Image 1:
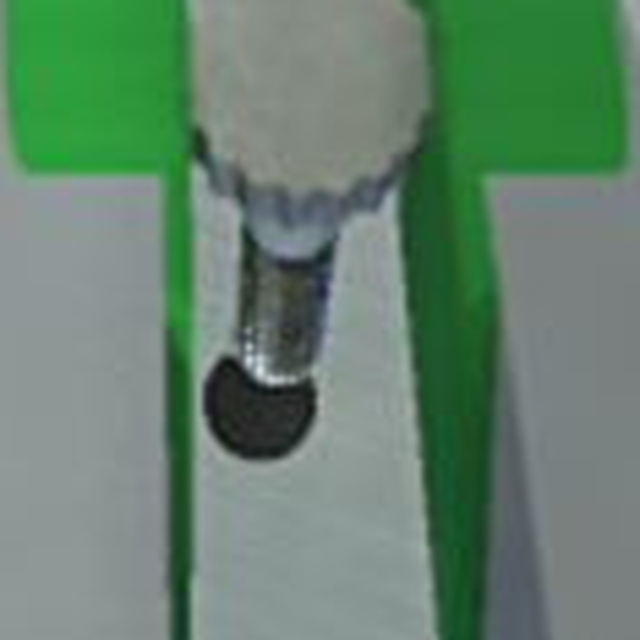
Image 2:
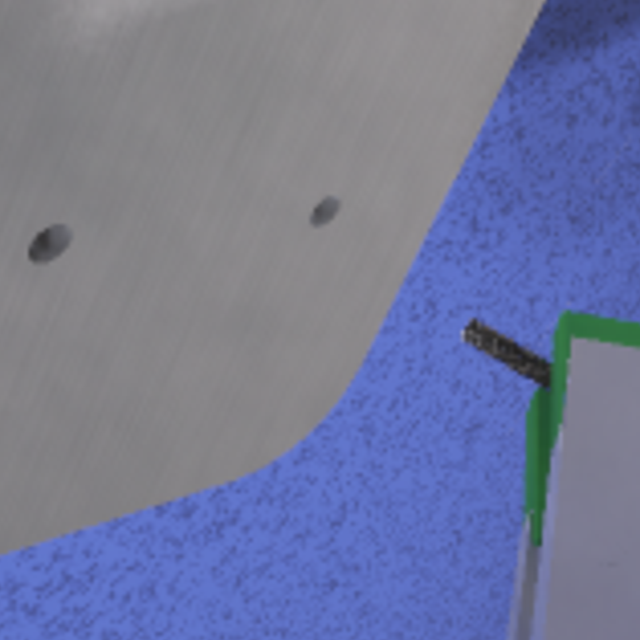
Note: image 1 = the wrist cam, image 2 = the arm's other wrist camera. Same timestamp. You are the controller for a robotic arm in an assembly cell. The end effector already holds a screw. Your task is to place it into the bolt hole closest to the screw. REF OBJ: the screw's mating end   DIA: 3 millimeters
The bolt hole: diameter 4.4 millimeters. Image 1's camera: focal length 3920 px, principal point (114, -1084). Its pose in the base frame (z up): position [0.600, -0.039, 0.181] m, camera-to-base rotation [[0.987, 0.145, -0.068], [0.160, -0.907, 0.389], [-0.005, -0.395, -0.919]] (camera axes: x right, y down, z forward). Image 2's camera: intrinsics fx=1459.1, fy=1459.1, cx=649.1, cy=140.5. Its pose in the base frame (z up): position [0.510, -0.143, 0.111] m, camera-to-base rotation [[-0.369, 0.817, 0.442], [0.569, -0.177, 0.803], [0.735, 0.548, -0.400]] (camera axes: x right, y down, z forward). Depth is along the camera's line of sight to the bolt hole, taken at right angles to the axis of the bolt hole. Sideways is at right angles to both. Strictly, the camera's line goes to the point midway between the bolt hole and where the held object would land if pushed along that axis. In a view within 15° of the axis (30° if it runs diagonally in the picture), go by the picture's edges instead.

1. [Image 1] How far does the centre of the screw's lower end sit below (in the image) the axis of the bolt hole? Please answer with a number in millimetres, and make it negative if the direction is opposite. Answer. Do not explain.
-0.9
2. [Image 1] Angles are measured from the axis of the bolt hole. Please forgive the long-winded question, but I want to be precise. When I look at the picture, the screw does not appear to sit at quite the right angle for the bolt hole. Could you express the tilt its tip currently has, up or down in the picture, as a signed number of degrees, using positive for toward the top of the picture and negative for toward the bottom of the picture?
-14°
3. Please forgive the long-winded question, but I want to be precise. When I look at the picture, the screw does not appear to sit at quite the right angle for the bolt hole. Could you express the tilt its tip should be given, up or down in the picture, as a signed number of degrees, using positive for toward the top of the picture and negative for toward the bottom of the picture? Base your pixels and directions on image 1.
+14°
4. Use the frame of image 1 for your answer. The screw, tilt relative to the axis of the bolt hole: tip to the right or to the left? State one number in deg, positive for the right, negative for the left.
0
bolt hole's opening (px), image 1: (259, 400)
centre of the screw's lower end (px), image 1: (278, 339)
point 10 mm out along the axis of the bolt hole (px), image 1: (267, 387)
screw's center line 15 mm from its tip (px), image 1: (294, 184)
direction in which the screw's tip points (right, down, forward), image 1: [0.00, 0.60, 0.80]
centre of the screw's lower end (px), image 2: (468, 328)
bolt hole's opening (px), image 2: (325, 211)
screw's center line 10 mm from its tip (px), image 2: (546, 374)
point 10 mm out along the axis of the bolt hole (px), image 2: (383, 262)
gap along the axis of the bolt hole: 22.8 mm
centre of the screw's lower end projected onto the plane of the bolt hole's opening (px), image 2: (331, 208)
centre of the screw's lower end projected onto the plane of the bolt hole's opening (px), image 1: (258, 376)
